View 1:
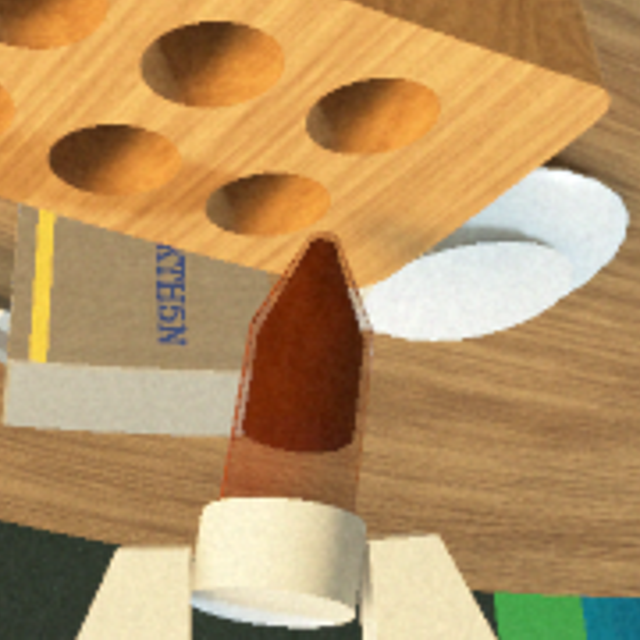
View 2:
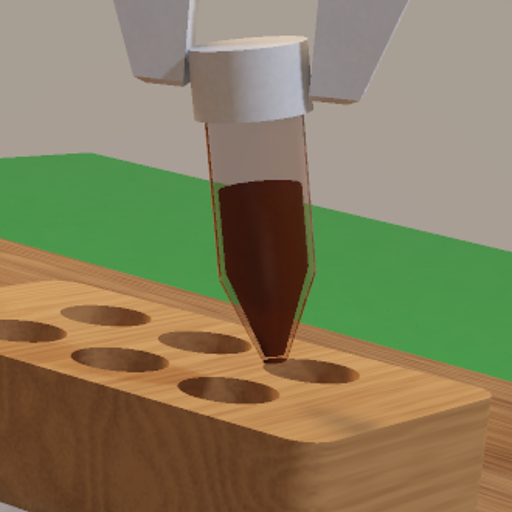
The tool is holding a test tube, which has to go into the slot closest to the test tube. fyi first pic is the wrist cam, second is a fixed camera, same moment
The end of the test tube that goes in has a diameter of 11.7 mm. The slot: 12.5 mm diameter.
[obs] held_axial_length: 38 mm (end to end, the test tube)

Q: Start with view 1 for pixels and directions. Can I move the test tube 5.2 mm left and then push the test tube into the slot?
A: No. Tilt the test tube's back end 10° right, pivoting on its leading end. Then make that move, and push it straight in.
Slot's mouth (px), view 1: [267, 205]
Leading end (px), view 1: [323, 238]
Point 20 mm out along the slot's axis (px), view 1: [279, 385]
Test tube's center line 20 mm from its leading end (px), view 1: [299, 422]
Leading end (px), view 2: [274, 360]
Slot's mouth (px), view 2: [228, 390]
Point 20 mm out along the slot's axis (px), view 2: [244, 227]
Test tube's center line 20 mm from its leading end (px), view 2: [260, 197]
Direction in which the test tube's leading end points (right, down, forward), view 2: [0.09, 0.96, 0.25]
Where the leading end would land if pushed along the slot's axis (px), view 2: [271, 394]
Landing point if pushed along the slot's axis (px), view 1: [320, 202]
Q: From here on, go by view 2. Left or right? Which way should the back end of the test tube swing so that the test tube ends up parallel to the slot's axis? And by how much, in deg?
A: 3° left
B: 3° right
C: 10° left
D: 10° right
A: D
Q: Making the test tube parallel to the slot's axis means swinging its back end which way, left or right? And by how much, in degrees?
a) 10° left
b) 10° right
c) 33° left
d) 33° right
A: b
